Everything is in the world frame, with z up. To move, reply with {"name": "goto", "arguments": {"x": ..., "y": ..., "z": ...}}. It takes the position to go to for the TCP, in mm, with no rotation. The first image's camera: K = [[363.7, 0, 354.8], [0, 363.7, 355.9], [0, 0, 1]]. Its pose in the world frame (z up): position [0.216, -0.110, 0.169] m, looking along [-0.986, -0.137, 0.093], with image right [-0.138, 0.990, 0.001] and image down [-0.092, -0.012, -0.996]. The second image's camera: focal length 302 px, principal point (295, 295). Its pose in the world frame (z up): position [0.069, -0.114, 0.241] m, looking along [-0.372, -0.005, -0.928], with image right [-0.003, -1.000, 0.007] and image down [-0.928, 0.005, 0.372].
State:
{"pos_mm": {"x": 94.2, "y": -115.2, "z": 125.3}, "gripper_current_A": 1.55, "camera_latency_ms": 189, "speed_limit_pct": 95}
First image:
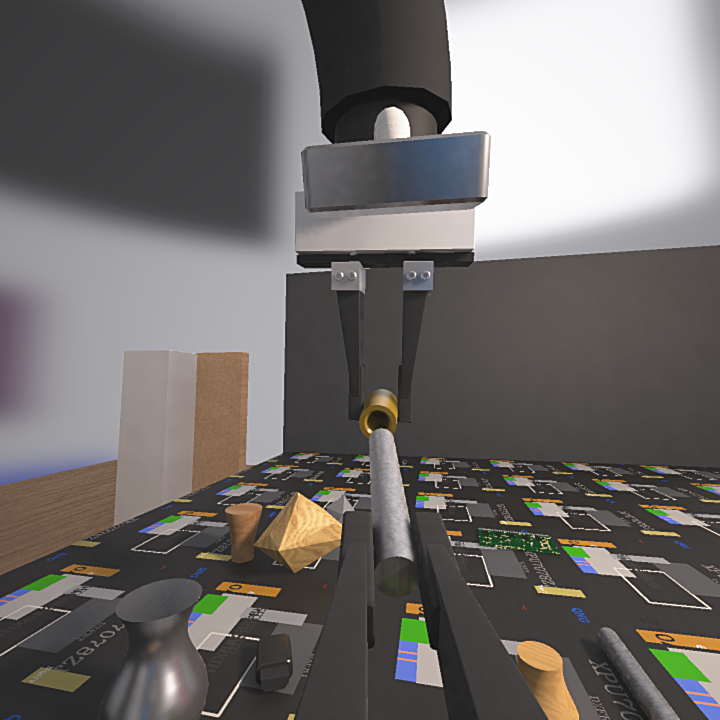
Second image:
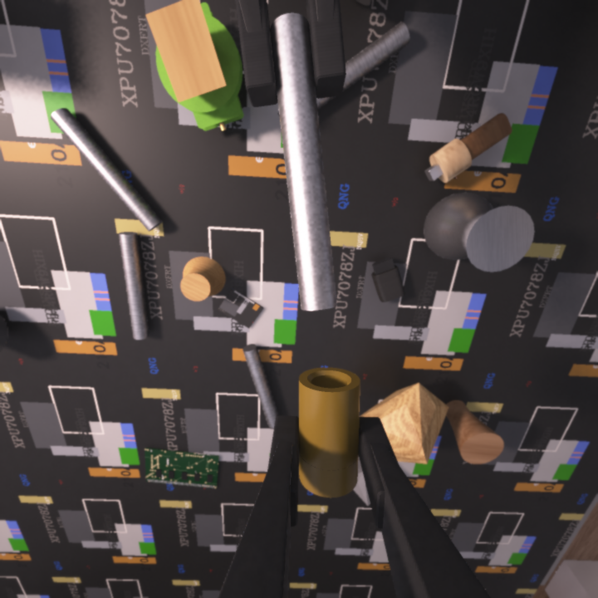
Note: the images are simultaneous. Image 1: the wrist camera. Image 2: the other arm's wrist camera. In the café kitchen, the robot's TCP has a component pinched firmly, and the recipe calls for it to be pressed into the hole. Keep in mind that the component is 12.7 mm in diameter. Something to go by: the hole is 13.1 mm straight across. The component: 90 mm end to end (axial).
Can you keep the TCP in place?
{"name": "goto", "arguments": {"x": 94.2, "y": -115.2, "z": 125.3}}
